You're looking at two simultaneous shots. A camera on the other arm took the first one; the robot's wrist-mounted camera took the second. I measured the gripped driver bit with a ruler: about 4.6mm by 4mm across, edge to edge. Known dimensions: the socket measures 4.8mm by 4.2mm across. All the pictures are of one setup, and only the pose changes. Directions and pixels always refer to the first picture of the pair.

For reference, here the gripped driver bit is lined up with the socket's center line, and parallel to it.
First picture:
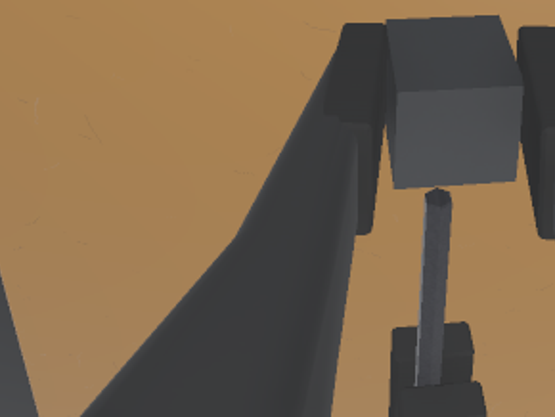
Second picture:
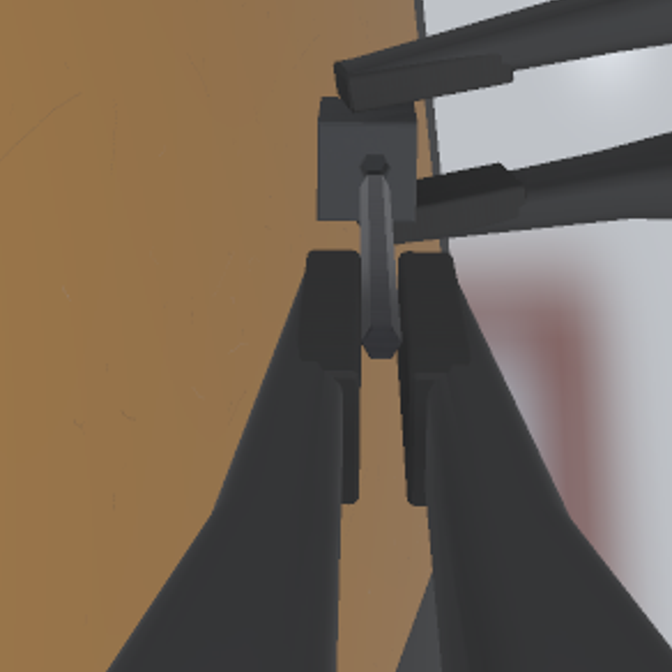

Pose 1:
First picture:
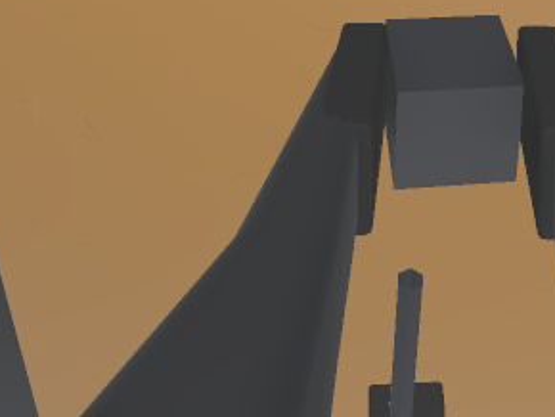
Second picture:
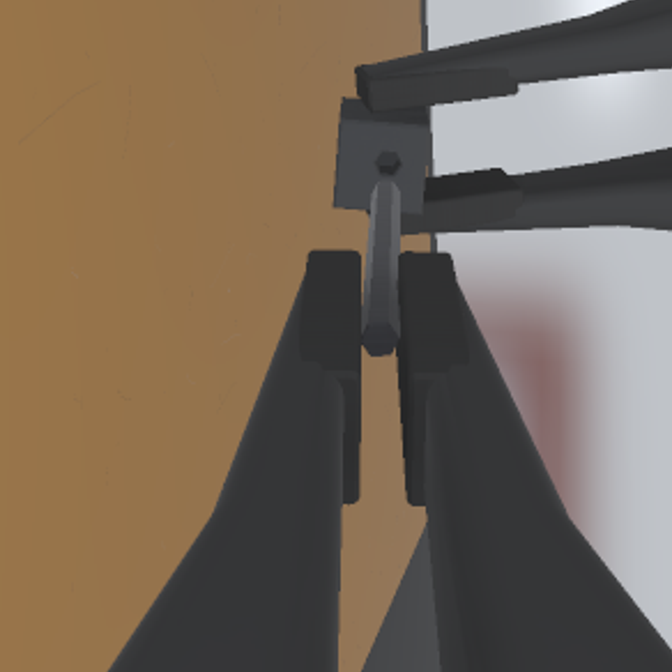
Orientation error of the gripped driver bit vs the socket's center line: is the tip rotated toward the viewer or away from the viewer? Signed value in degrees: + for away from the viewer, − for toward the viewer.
-1
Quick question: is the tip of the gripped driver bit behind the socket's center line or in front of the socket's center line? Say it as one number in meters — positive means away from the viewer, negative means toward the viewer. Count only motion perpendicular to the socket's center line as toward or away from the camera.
0.0002
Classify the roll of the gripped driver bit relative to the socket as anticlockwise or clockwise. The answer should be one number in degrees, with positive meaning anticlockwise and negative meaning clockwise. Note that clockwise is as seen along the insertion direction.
8
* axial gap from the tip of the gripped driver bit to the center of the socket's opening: 0.0264 m

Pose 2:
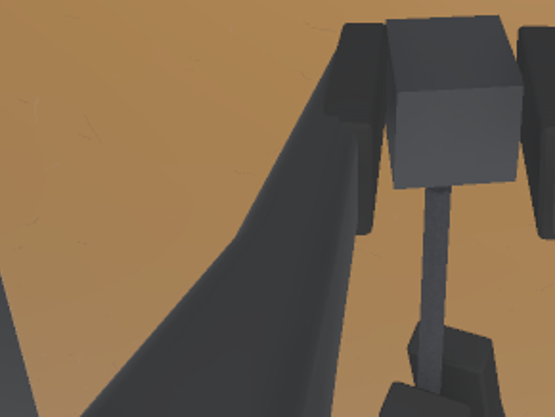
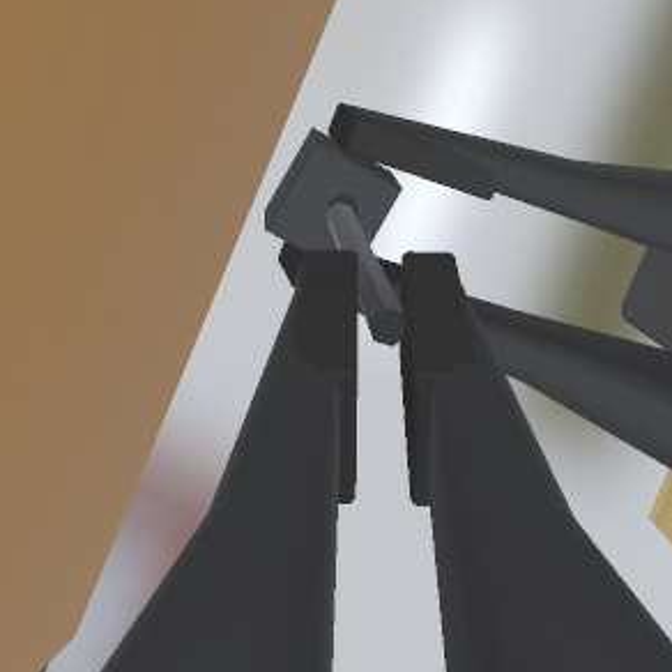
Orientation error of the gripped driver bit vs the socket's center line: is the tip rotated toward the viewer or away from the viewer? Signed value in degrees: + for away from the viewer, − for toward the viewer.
3
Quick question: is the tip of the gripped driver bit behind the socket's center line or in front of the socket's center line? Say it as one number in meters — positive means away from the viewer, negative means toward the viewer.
0.0011
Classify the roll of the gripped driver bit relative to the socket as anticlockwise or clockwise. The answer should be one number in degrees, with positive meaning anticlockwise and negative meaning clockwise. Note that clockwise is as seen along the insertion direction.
11
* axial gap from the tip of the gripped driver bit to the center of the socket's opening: 0.0072 m

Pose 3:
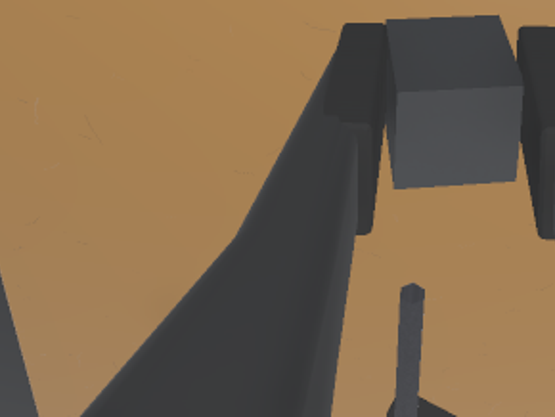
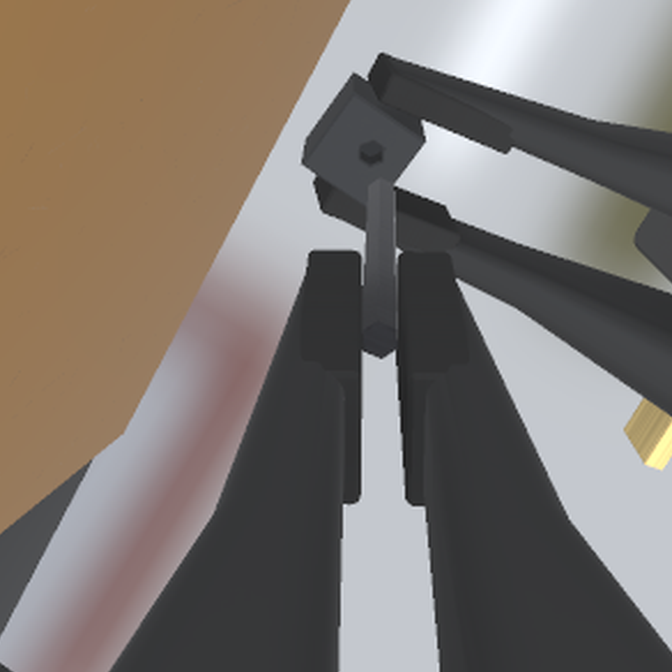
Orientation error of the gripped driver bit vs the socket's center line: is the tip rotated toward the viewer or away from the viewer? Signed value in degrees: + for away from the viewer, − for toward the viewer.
-2
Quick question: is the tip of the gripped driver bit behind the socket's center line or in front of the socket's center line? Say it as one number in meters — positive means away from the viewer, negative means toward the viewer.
0.0001
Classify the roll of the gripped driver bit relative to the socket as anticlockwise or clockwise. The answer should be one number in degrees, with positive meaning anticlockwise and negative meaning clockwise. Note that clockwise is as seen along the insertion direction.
11
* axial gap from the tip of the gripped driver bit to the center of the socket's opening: 0.0295 m
